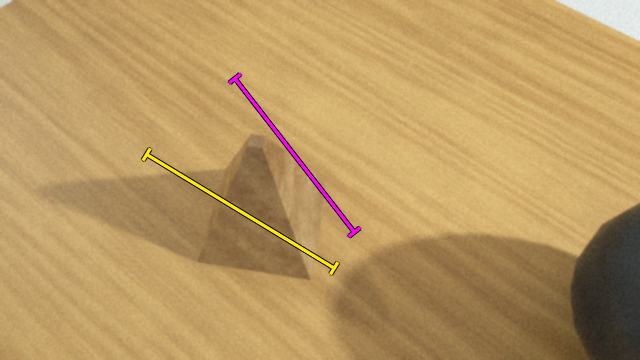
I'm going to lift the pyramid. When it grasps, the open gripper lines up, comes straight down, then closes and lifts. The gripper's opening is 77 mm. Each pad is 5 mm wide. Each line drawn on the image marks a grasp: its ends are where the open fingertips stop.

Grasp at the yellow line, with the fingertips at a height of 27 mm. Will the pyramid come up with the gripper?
No
